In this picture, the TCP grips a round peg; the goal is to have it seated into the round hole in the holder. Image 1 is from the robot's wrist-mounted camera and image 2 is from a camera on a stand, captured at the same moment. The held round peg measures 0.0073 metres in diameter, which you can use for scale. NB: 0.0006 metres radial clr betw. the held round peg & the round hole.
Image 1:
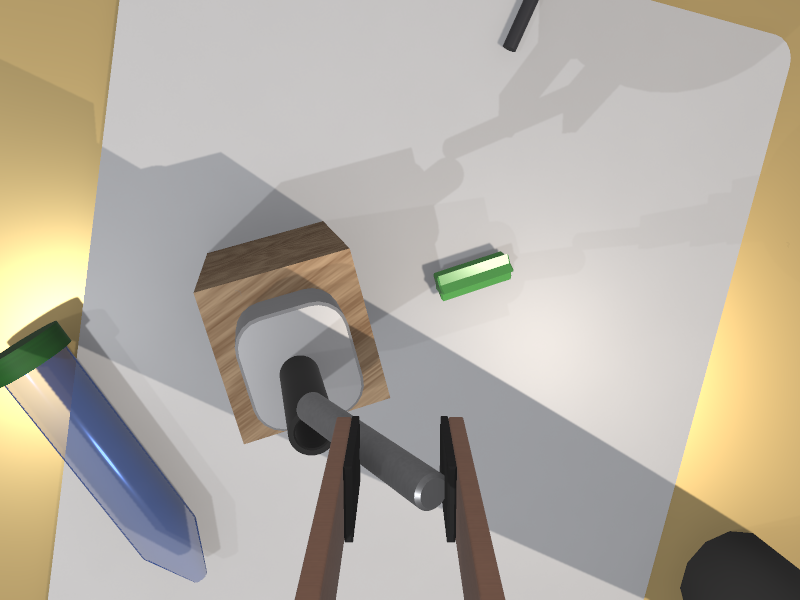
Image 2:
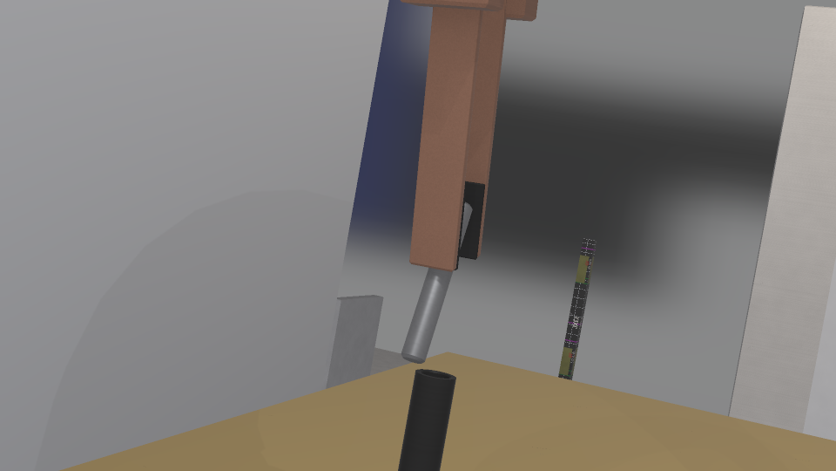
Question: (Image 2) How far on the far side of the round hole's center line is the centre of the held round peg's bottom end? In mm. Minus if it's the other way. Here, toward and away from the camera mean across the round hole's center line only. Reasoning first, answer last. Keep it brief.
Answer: Image 2: tip at (412, 360), round hole at (435, 374)
Image 1: tip at (309, 406), round hole at (313, 432)
Let g be the gap along the axis, d the offset away from image 2's camera, and s the offset to the right in image 2
s ≈ -7.4 mm
In image 2 it looks 2.7 mm out along the axis: 0.98 g + 0.18 d = 2.7
In image 1 it looks 0.6 mm across the axis (right is positive): 0.99 d + 0.15 s = 0.6
Solving: g = 2.4 mm, d = 1.7 mm
=> 1.7
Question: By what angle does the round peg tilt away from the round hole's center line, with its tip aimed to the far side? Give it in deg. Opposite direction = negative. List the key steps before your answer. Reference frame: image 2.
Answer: If it were straight, the round peg would be seen about 80° from end-on
It's seen about 100° from end-on
Its back end leans 100 - 80 = 20° to the far side, so its tip points to the near side
=> -20
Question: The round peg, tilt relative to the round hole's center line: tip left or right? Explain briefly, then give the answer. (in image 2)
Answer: Tip at (412, 360)
20 mm back along its center line: (432, 296)
If it were straight, that would be at (424, 292)
The difference has a component of 8.6 px right
At about 3.42 px/mm, that's 8.6 / 3.42 = 2.5 mm
Its back end leans asin(2.5 / 20) = 7° that way, so its tip points left
=> left
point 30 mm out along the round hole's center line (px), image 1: (326, 489)
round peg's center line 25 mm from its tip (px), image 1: (362, 443)
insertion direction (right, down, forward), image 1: [-0.20, -0.21, 0.96]
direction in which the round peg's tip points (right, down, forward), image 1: [-0.54, -0.19, 0.82]
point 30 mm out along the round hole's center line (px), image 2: (454, 271)
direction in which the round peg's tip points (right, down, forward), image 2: [-0.30, 0.90, -0.31]
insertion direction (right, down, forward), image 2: [-0.17, 0.98, 0.02]
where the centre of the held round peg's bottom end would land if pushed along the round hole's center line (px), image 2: (410, 368)
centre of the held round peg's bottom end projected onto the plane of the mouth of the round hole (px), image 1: (308, 402)
